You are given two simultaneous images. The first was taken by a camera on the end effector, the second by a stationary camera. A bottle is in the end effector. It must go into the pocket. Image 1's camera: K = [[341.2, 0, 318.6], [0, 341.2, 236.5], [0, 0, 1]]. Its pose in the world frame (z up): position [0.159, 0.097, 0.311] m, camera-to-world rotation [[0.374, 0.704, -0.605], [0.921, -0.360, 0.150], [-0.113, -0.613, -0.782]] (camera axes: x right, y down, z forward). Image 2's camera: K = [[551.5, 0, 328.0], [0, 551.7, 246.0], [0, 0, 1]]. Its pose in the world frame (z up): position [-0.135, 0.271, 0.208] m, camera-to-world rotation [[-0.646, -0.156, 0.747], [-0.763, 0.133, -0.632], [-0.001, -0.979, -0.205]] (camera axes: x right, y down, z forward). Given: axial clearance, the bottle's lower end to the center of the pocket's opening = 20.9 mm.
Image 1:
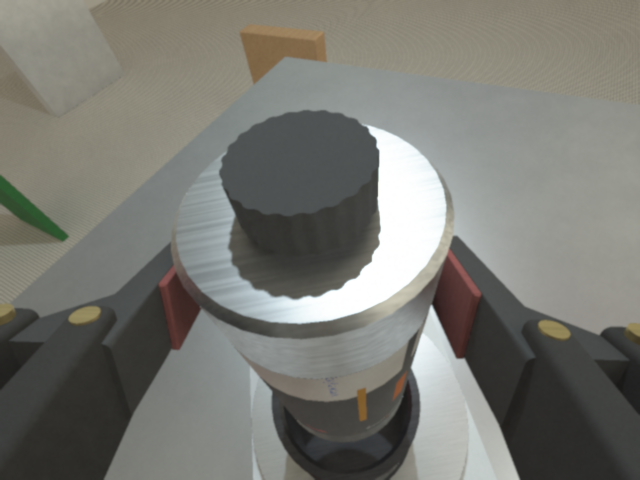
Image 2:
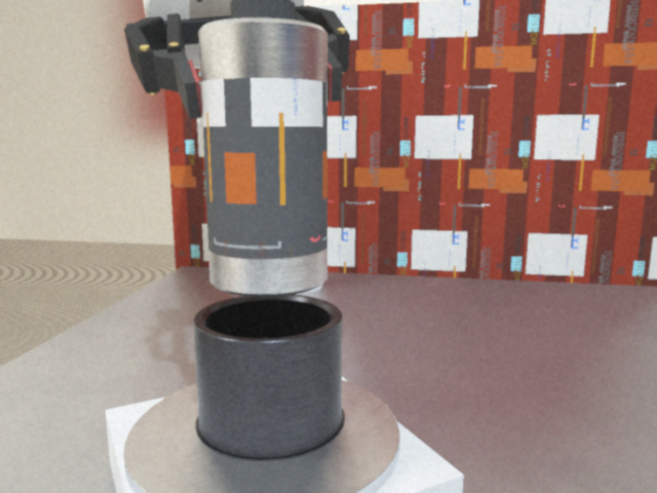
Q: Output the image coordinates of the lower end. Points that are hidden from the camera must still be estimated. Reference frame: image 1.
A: (341, 372)
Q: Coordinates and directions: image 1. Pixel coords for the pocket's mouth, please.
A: (344, 393)
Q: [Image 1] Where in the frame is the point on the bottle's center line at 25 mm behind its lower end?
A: (338, 355)
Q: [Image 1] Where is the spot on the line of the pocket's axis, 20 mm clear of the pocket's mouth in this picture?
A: (341, 384)
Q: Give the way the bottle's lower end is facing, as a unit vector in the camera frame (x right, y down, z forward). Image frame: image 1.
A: [0.11, 0.61, 0.78]
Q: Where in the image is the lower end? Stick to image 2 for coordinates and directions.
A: (269, 280)
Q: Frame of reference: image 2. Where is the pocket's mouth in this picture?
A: (268, 314)
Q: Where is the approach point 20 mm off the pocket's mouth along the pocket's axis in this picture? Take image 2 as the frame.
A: (267, 279)
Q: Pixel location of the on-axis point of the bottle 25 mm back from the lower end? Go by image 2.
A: (268, 235)
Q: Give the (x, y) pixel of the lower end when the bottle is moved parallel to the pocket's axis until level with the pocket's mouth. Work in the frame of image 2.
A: (270, 317)
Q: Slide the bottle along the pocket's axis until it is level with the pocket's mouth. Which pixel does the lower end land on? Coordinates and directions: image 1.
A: (344, 383)
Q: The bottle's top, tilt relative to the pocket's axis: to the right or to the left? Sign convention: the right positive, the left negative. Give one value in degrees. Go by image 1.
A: 0
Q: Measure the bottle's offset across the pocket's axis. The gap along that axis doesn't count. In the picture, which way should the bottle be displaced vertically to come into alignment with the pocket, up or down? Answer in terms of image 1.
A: Down
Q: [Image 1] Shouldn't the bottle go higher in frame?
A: No
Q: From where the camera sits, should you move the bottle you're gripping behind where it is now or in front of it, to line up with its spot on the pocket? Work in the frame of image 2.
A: Behind
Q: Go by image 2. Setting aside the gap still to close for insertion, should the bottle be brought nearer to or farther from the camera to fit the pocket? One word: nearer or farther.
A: farther
